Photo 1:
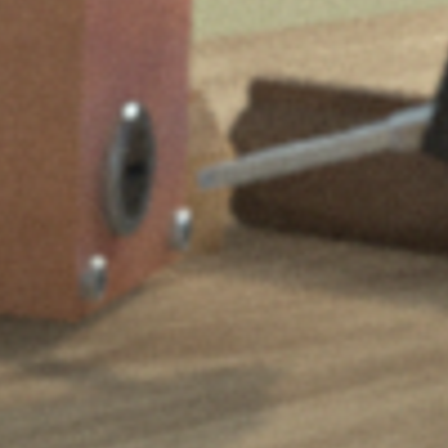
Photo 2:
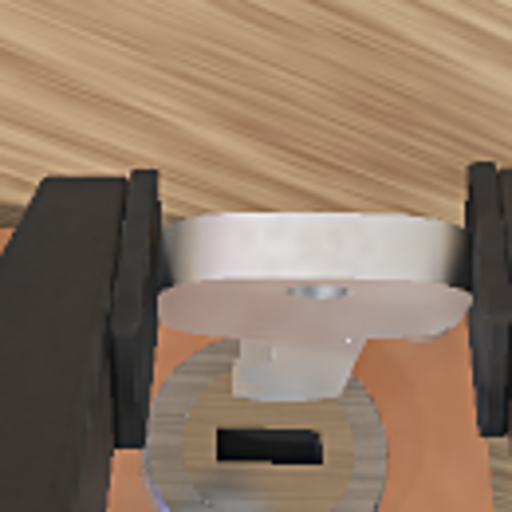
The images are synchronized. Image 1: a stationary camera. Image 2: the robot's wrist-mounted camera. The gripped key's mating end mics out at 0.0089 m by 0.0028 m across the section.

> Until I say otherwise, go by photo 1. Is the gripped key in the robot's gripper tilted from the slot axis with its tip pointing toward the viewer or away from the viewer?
Toward
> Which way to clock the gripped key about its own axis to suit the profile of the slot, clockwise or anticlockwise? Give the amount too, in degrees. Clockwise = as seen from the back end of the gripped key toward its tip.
1° anticlockwise
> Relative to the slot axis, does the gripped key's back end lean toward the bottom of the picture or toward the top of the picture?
Up
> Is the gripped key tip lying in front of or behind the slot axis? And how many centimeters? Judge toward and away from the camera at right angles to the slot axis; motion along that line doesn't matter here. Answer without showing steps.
0.12 cm behind
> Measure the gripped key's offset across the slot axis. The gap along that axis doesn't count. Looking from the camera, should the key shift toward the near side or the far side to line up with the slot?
Near side
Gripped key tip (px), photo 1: [199, 179]
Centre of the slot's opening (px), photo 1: [135, 171]
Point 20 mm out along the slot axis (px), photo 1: [259, 183]
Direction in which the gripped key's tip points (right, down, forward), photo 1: [-0.92, 0.24, 0.32]
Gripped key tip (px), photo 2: [282, 383]
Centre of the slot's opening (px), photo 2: [269, 446]
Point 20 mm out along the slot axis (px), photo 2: [325, 331]
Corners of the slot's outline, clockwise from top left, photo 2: [216, 426], [321, 430], [322, 465], [216, 462]
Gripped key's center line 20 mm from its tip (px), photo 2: [296, 338]
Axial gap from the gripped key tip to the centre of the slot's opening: 1.00 cm
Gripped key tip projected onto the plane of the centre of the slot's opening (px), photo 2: [256, 439]
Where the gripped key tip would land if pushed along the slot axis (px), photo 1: [137, 173]
